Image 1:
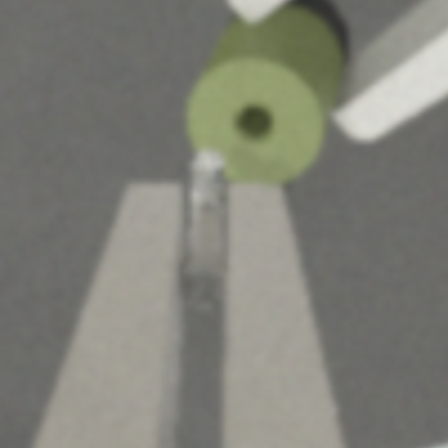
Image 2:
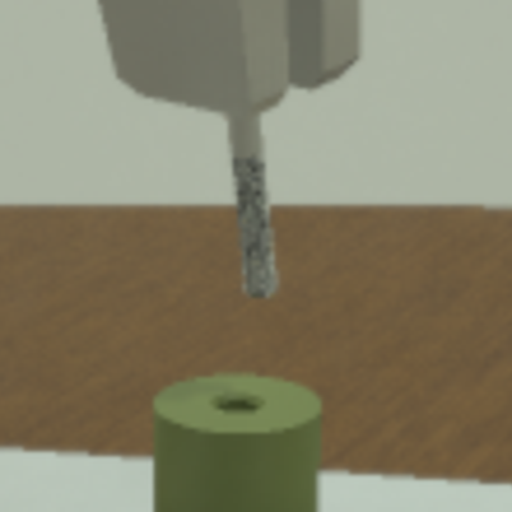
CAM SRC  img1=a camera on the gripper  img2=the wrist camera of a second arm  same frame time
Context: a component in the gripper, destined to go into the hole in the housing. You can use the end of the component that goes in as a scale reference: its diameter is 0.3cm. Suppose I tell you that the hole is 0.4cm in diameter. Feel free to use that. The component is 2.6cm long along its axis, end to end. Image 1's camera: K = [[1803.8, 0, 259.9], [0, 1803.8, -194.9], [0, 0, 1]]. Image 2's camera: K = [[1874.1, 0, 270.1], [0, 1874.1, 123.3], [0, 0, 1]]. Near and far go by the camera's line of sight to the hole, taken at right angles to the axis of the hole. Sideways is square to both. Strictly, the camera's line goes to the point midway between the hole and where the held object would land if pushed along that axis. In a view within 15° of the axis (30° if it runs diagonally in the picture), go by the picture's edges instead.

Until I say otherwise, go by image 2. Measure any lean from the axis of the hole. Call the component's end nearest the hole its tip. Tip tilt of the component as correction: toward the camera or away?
As correction, the tip should be tilted 8° toward the camera.

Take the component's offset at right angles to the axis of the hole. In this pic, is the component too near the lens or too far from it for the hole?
Too far

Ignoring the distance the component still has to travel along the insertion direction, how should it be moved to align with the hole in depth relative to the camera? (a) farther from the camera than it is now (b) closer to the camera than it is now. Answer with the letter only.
b

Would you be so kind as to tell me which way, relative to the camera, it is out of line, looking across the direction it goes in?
Away from the camera

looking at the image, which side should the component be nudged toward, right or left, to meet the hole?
left

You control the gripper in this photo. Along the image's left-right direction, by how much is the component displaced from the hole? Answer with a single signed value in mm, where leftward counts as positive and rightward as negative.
-1.9 mm

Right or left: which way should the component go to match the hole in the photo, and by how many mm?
Left, 1.9 mm

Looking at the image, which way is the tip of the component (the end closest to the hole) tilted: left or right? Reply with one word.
right

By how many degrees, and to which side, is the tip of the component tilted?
7° to the right

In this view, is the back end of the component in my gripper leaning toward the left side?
Yes
